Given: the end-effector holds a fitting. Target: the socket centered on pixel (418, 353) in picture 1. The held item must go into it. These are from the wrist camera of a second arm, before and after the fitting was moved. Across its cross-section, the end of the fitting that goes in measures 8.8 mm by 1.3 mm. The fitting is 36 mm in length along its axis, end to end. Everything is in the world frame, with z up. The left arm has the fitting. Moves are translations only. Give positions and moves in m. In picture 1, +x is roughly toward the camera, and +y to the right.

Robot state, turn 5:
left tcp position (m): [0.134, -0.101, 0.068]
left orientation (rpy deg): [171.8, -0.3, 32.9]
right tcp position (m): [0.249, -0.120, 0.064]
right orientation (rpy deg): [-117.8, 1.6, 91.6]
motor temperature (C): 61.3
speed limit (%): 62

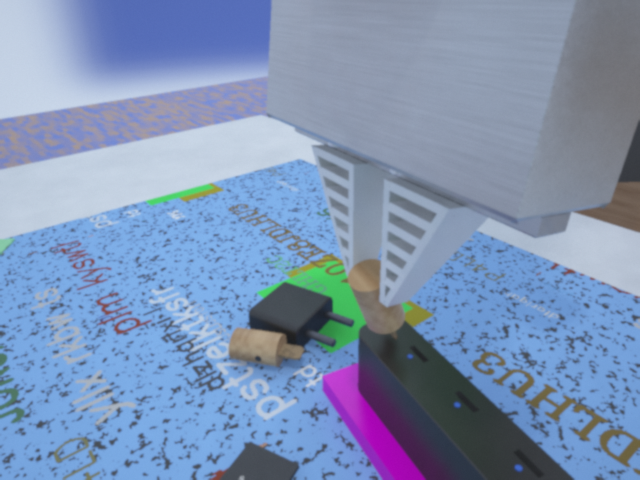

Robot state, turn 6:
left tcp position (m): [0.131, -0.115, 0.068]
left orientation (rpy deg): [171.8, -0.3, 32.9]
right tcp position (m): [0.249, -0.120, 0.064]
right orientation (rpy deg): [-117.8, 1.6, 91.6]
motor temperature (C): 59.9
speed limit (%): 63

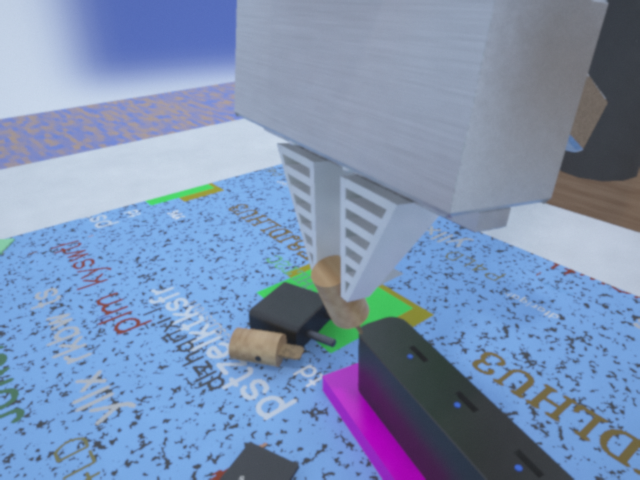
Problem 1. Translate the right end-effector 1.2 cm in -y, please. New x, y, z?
[0.249, -0.132, 0.064]
